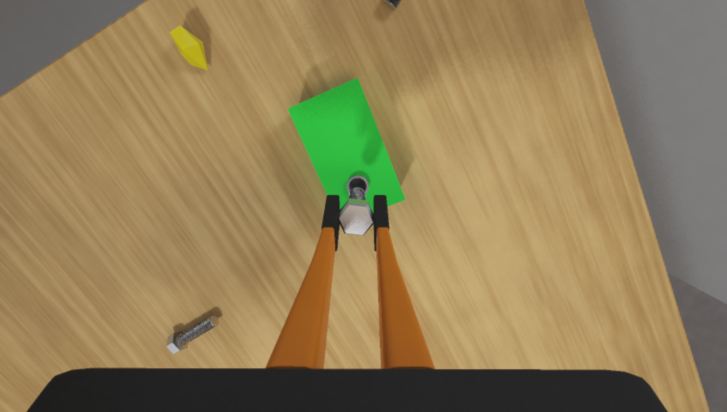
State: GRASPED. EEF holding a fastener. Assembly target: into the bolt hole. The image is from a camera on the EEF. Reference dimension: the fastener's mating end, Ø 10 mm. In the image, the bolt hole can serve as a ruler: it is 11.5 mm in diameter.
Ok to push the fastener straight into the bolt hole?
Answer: Yes. It's lined up and straight, so guide it straight in.

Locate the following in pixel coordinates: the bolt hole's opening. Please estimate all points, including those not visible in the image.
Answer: (357, 186)

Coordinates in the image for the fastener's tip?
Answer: (357, 195)

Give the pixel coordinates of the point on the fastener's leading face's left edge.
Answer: (349, 195)

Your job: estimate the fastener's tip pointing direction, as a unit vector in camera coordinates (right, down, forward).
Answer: [-0.01, -0.29, 0.96]

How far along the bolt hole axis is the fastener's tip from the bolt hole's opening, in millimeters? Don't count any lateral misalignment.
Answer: Can't tell exactly from nearly end-on: roughly 14 to 37 mm. A side view would help.

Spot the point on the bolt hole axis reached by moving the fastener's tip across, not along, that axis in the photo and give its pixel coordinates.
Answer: (357, 195)

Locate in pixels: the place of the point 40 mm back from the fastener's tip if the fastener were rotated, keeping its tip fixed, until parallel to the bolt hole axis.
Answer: (355, 216)

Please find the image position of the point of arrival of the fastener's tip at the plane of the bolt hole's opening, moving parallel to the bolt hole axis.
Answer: (357, 186)
